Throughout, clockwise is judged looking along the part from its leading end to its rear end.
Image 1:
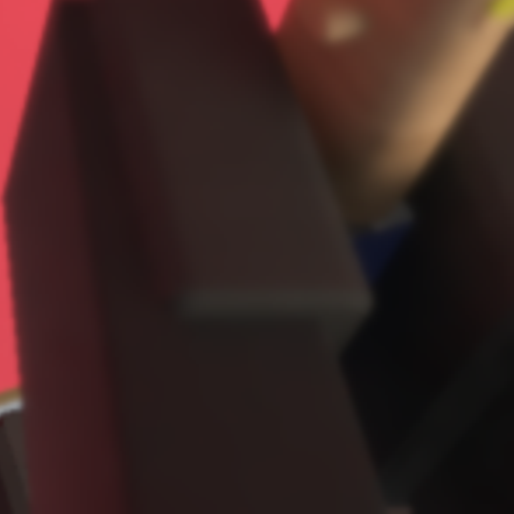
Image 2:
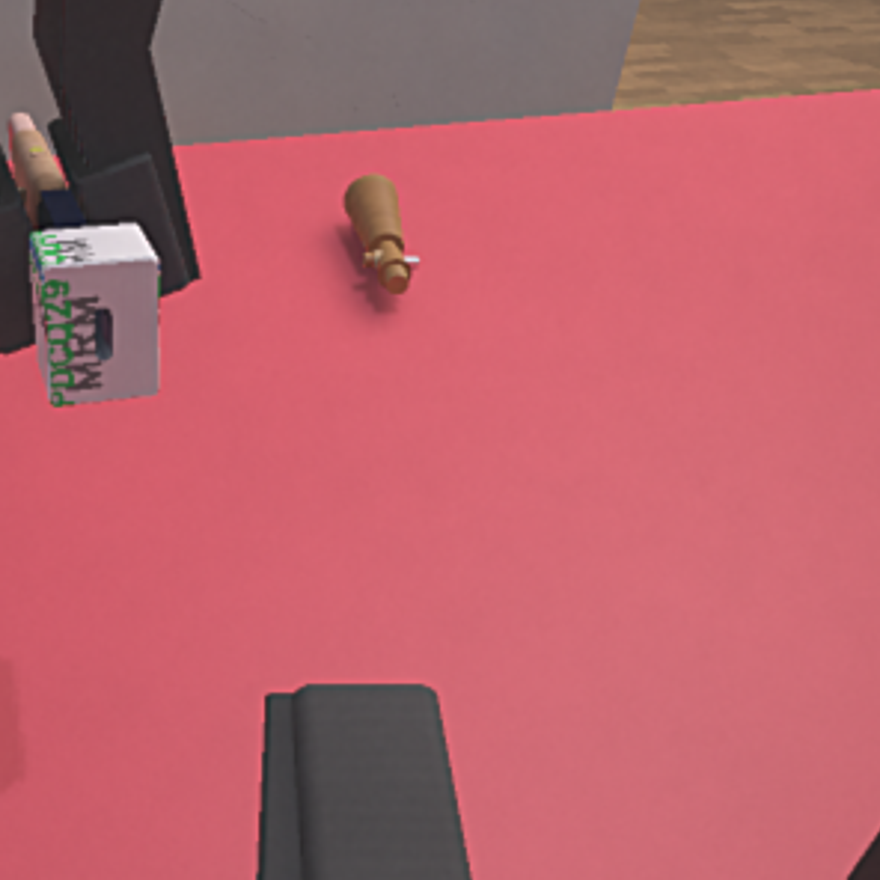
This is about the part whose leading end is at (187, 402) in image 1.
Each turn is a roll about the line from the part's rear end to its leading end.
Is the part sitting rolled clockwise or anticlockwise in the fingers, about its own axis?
Clockwise
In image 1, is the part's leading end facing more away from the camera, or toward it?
Away
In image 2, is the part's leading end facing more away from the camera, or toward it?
Toward
